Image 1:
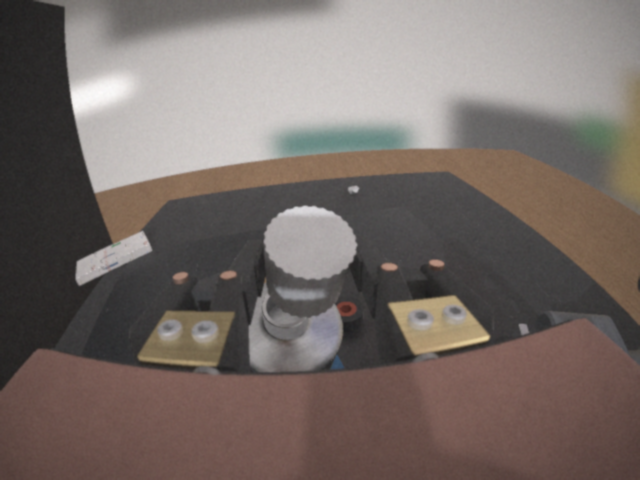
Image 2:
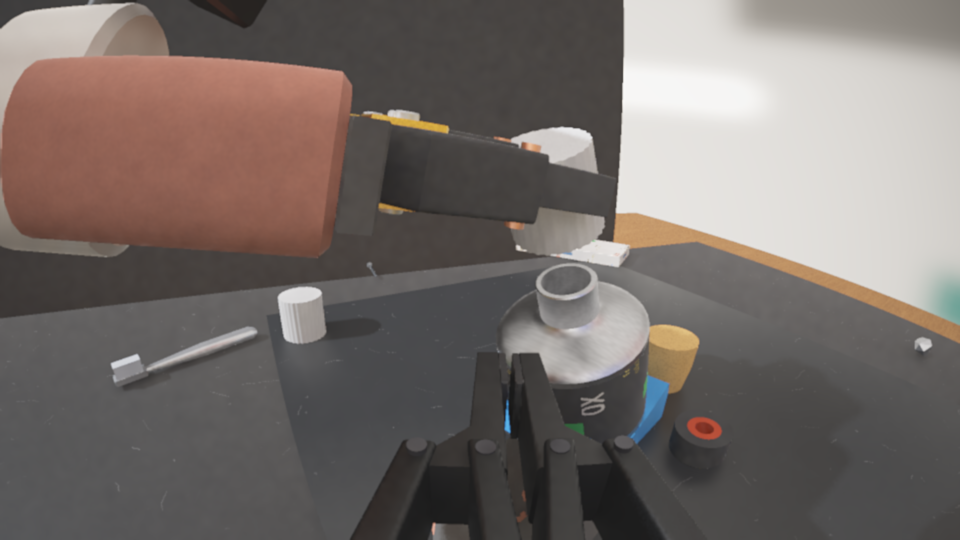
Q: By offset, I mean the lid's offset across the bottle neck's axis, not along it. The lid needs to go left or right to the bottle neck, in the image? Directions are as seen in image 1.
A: Left
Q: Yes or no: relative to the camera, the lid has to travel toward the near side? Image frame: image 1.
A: No
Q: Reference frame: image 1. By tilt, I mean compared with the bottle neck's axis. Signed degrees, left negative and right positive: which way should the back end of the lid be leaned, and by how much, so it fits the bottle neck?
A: -3°
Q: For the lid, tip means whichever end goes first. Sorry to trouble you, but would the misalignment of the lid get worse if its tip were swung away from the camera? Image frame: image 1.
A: Yes
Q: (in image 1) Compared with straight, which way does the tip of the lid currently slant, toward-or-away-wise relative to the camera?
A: Away from the camera
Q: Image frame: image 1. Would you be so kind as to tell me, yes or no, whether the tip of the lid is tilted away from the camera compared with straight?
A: Yes
